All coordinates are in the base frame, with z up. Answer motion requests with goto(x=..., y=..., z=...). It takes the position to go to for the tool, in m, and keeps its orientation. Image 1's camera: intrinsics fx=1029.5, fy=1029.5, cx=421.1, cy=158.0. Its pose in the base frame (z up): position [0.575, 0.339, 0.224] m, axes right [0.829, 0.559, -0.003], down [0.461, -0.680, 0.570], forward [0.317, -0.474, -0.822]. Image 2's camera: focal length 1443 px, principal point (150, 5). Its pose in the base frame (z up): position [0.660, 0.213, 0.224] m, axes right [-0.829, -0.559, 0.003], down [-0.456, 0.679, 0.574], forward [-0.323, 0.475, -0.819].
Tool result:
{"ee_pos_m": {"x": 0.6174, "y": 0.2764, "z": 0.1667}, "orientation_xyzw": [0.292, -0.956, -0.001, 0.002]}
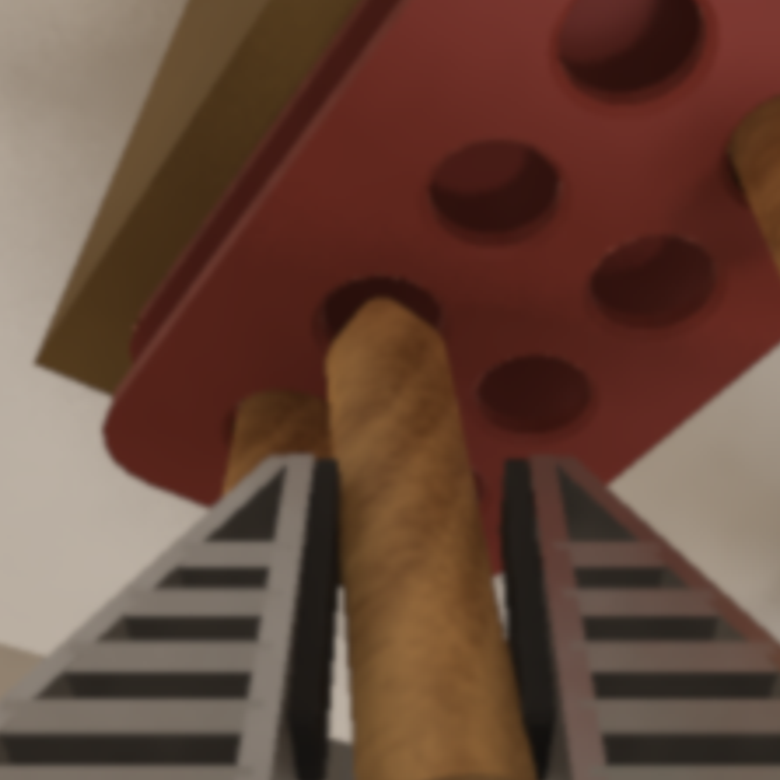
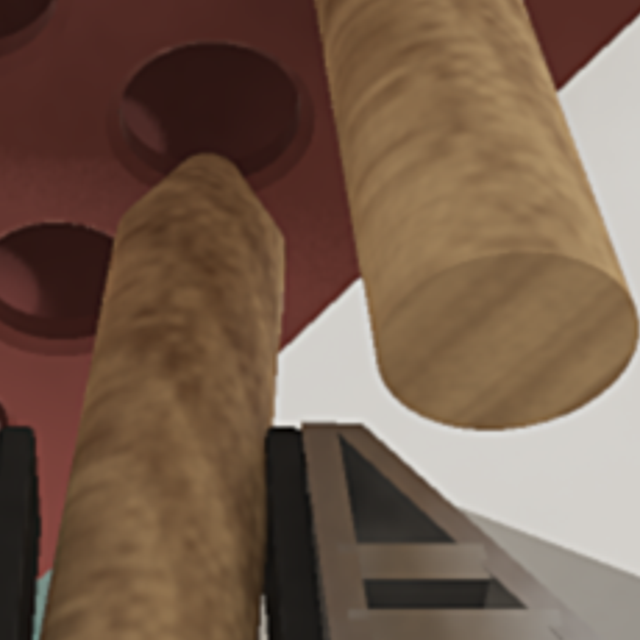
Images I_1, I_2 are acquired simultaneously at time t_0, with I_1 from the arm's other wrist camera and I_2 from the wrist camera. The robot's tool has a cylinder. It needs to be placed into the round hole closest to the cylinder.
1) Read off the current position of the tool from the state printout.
{"x": 0.6174, "y": 0.2764, "z": 0.1667}
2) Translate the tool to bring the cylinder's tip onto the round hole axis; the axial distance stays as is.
goto(x=0.6194, y=0.2733, z=0.1667)
